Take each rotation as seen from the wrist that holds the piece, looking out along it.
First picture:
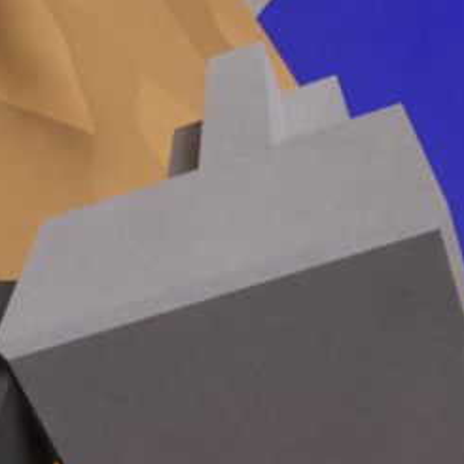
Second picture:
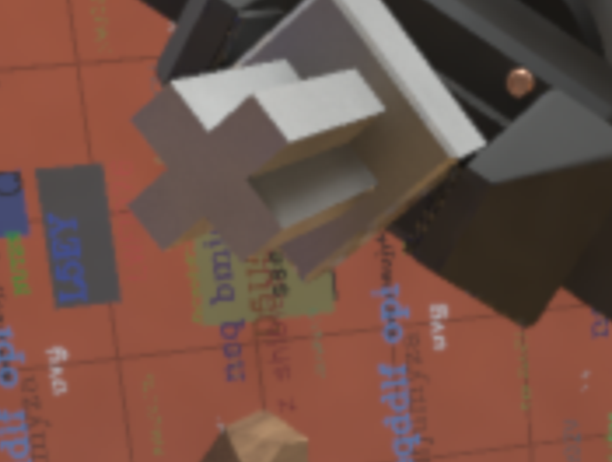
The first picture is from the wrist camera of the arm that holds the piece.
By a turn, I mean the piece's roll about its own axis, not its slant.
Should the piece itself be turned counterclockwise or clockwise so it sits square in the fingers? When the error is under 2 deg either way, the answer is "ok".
Clockwise
